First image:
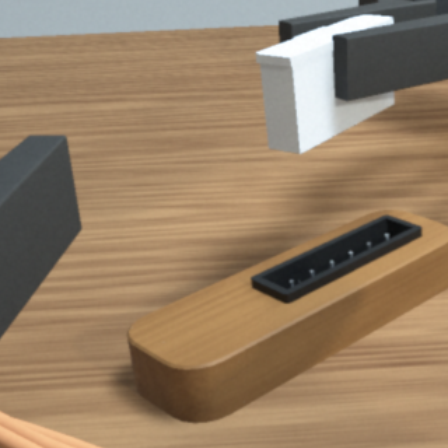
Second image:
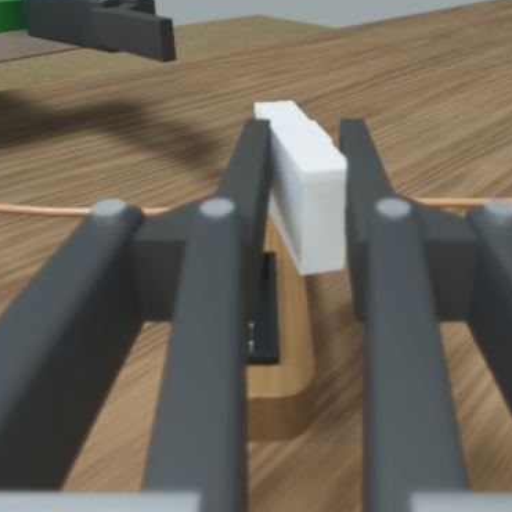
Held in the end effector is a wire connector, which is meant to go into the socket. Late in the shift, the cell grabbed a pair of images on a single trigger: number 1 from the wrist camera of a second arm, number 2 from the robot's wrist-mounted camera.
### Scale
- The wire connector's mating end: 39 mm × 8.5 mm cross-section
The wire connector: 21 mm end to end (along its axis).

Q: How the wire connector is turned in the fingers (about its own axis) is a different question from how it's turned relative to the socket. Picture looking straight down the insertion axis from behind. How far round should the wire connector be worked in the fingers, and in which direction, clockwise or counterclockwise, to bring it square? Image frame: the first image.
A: 16.5° clockwise

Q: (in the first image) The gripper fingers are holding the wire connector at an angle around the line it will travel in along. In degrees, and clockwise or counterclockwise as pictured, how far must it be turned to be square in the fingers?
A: 16.5 degrees, clockwise

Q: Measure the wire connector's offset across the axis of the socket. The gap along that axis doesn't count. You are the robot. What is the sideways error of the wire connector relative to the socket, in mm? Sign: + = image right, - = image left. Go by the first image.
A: +1.0 mm

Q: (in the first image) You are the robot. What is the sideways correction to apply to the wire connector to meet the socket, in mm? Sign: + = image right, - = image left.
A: -1.0 mm

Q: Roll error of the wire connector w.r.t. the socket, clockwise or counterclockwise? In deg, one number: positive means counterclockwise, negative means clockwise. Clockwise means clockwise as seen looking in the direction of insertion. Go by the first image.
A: 12.7

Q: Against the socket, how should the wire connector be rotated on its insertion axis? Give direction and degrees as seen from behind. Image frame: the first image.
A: Clockwise 12.7°

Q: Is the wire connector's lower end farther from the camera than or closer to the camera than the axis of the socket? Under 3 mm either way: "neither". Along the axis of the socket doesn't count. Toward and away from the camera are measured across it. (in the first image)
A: farther

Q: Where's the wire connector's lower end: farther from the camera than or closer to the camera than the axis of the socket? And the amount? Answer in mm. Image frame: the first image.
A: 13.5 mm farther
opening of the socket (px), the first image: (340, 251)
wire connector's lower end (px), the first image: (335, 125)
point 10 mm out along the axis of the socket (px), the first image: (337, 211)
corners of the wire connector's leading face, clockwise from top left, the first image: (268, 149), (365, 100), (394, 104), (300, 155)
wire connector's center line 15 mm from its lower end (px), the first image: (330, 62)
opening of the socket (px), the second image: (252, 297)
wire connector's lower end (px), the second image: (294, 224)
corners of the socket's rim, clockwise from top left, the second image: (237, 254), (269, 254), (271, 351), (229, 352)
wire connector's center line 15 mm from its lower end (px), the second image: (296, 160)
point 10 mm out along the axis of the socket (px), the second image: (251, 262)
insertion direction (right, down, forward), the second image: [-0.03, 0.93, 0.37]
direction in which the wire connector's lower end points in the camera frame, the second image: [-0.03, 0.93, 0.37]
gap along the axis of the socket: 25.7 mm
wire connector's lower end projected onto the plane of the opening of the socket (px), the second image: (292, 321)
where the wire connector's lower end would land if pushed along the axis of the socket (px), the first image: (342, 226)

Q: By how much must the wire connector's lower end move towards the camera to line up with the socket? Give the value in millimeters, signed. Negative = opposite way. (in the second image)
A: -9.5

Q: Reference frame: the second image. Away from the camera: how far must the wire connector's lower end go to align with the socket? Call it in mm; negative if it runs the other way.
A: 9.5
